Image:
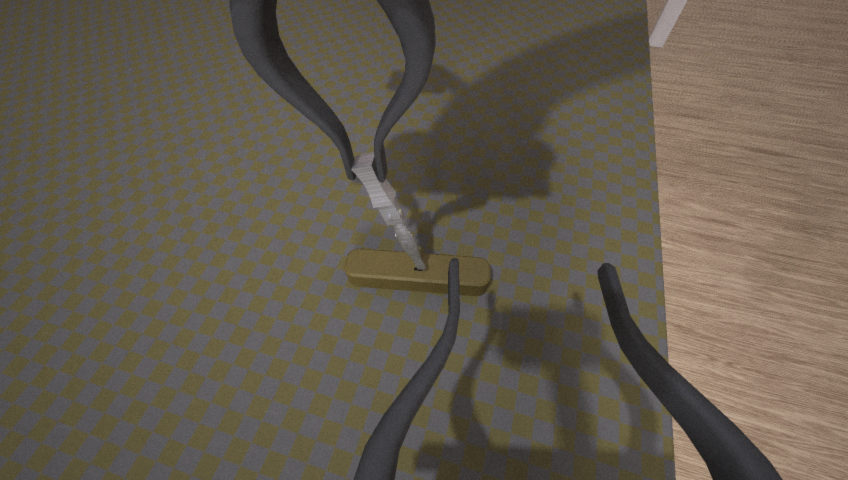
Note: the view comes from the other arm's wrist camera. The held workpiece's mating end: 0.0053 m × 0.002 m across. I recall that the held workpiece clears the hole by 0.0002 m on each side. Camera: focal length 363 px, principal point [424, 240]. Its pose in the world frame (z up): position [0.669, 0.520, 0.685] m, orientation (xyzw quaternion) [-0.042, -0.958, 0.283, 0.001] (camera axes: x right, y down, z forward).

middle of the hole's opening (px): [418, 269]
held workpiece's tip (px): [422, 268]
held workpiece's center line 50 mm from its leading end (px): [390, 209]
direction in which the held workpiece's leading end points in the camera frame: [0.31, 0.63, 0.71]
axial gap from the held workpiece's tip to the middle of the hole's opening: 5.8 mm
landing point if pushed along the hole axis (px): [422, 272]
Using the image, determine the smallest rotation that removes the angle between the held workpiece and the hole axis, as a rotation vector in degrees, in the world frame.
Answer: [-10, -16, 0]
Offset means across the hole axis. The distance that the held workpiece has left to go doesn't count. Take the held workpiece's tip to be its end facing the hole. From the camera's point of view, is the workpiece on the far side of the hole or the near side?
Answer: The near side
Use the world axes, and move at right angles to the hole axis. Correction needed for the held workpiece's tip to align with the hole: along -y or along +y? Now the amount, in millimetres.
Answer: -y, 2.8 mm
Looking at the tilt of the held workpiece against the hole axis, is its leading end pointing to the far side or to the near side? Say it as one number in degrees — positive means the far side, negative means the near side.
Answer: -10
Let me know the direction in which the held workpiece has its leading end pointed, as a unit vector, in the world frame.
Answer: [-0.28, 0.17, -0.95]
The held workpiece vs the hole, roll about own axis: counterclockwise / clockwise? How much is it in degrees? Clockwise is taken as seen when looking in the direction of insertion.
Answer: Hard to tell from this view: somewhere between 27 deg clockwise and 4 deg counterclockwise. A closer look or another angle would help.
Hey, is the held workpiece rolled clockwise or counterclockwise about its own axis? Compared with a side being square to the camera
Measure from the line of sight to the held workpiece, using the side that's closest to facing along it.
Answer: clockwise
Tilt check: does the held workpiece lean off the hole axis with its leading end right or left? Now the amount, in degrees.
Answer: right, 16 deg
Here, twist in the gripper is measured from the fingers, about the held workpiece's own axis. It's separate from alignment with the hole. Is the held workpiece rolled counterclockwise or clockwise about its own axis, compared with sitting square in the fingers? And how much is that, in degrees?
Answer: Can't tell exactly from this view: somewhere between 24 deg clockwise and 7 deg counterclockwise. A closer look or another angle would help.
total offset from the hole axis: 3.5 mm
